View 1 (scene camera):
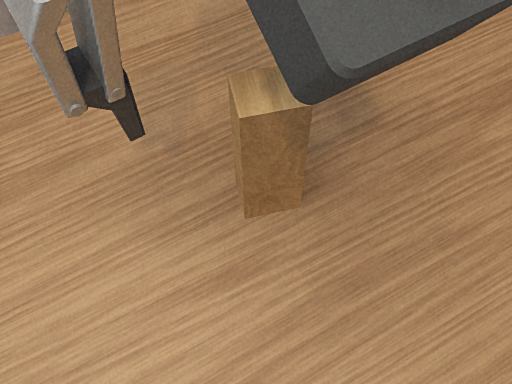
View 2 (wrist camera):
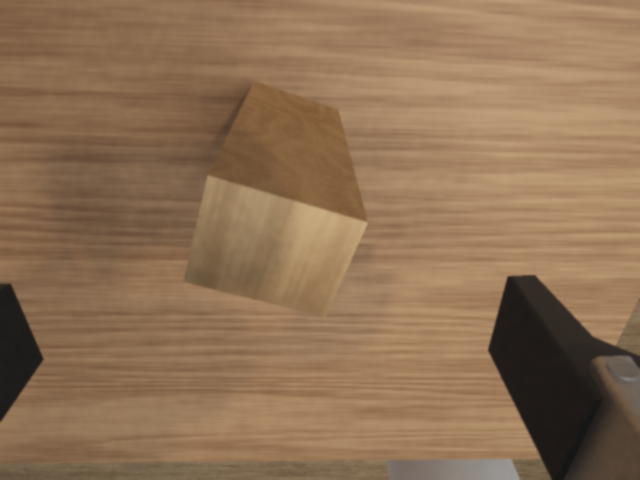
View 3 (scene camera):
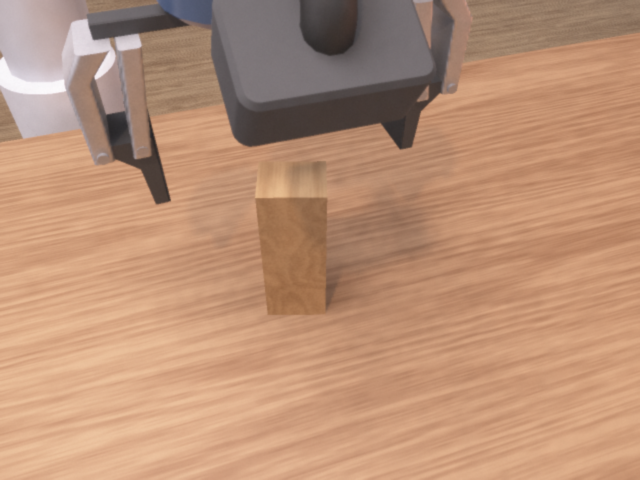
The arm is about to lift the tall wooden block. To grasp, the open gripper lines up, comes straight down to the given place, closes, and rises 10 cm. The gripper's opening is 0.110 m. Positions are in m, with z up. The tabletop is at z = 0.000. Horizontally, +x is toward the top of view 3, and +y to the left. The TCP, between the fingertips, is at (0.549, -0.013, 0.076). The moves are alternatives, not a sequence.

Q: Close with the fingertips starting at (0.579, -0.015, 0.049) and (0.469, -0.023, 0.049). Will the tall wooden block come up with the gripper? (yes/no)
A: yes

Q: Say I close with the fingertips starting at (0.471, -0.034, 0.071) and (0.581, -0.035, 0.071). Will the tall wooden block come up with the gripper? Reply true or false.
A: true

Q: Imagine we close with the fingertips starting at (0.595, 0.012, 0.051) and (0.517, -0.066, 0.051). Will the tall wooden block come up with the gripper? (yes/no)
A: no

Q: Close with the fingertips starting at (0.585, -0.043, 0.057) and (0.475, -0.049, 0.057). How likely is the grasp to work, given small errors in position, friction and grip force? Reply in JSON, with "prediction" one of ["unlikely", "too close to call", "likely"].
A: {"prediction": "unlikely"}

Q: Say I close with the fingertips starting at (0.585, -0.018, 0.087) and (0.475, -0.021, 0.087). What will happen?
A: The fingers miss it, and close on air.

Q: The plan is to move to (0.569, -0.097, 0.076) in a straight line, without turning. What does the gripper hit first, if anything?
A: The tall wooden block

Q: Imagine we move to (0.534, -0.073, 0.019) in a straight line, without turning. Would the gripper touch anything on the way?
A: Yes

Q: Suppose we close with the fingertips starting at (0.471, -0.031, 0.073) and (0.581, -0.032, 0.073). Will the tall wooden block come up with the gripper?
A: Yes.

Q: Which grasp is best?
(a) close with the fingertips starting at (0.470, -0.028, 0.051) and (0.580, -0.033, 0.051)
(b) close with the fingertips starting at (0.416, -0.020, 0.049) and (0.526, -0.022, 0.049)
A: (a)

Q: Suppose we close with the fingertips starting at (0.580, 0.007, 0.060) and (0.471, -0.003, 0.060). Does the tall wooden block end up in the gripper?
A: Yes.

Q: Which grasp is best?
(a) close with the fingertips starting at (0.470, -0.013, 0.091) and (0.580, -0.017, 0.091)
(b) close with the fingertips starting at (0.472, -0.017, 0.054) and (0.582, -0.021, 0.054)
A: (b)
